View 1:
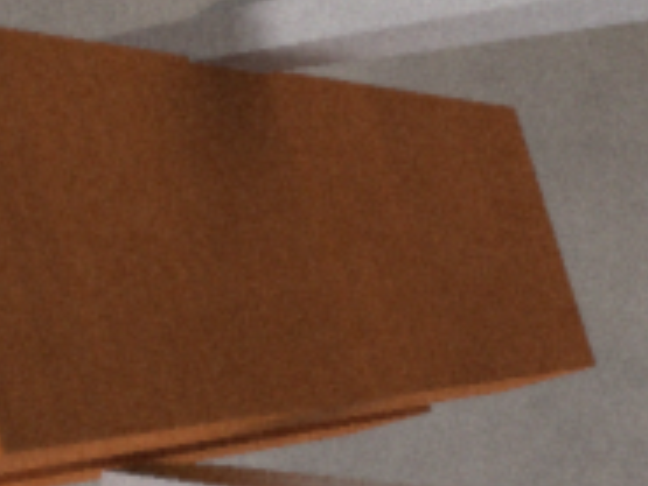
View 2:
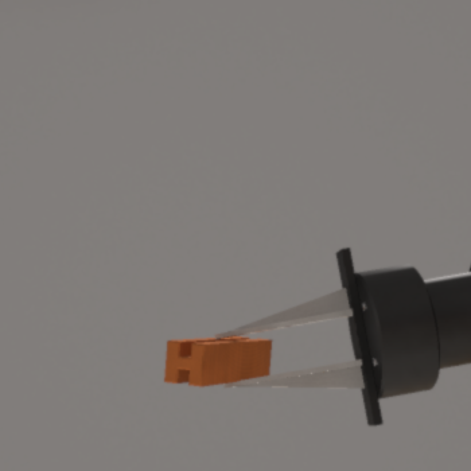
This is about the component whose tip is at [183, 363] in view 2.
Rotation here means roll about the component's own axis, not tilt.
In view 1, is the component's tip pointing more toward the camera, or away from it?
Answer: away
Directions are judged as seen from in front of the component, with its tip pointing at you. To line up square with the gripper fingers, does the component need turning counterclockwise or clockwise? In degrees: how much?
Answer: counterclockwise, 16°
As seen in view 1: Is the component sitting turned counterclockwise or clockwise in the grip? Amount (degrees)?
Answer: counterclockwise, 16°
